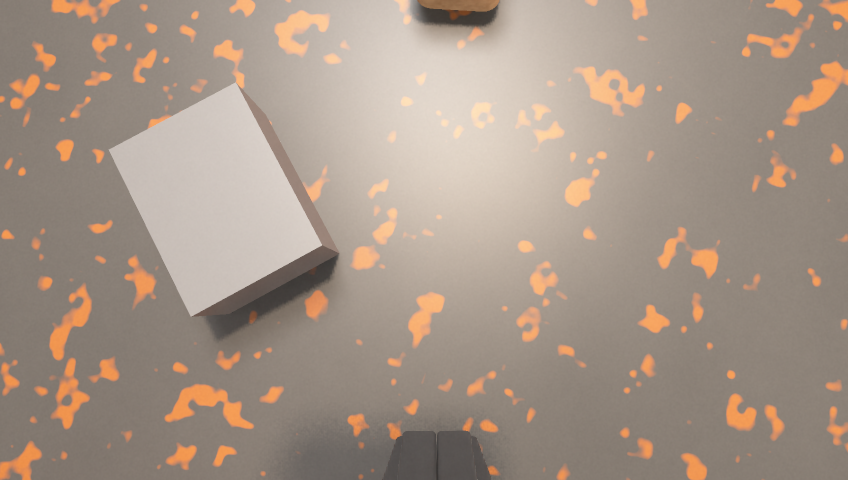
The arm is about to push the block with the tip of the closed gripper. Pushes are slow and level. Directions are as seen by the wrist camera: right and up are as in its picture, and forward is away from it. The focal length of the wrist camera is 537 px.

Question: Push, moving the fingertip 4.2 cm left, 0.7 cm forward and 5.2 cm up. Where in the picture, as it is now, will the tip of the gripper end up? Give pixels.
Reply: (265, 253)

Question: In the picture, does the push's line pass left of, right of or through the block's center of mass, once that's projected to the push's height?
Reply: Through it

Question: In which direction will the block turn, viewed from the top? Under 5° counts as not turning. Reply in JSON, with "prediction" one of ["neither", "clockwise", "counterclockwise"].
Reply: {"prediction": "neither"}

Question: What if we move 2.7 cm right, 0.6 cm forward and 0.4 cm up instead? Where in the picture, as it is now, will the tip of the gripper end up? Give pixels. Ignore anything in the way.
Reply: (546, 449)
